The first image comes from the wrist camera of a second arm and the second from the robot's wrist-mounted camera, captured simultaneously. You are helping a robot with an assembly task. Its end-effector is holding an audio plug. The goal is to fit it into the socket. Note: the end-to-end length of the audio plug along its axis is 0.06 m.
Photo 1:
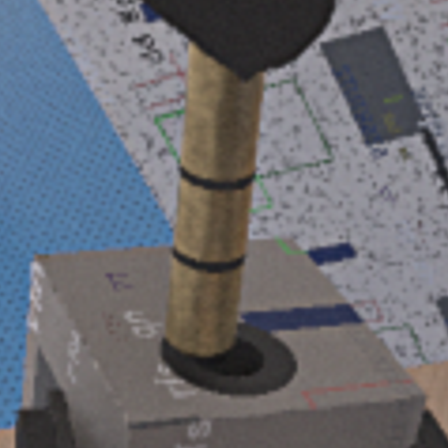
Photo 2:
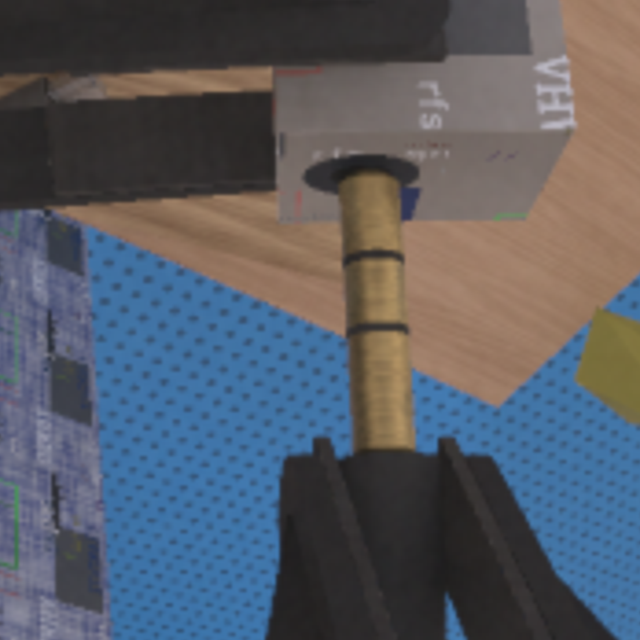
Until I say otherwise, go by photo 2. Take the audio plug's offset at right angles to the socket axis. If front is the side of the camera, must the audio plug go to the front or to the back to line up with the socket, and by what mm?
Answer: To the back, 2.9 mm.
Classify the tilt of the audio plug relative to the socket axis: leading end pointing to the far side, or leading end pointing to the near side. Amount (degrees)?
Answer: 2.0° to the far side
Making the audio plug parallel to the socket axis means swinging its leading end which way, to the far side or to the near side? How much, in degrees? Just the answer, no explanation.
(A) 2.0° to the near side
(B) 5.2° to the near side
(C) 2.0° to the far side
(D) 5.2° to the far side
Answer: A
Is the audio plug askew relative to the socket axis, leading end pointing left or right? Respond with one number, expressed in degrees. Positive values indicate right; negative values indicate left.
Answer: -0.7
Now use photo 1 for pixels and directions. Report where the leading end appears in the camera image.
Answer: (199, 344)
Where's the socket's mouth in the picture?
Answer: (228, 356)
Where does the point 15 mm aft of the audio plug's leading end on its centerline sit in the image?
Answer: (215, 190)
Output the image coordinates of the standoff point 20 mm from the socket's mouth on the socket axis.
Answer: (261, 151)
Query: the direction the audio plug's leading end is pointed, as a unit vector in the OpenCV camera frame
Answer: [0.02, 0.83, 0.55]
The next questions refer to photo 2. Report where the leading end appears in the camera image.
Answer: (368, 177)
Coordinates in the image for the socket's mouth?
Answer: (361, 175)
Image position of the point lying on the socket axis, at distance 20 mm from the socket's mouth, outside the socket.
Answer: (370, 359)
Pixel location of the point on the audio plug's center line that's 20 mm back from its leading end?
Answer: (379, 363)
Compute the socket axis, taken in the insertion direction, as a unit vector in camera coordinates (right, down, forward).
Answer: [0.00, -0.98, 0.18]
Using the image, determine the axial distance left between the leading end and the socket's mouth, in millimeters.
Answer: 1.3
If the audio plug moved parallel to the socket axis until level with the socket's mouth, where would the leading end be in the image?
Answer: (367, 165)
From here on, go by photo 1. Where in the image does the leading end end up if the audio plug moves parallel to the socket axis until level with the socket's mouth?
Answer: (197, 356)
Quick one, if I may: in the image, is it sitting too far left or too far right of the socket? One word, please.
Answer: left
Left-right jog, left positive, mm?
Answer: -2.8 mm
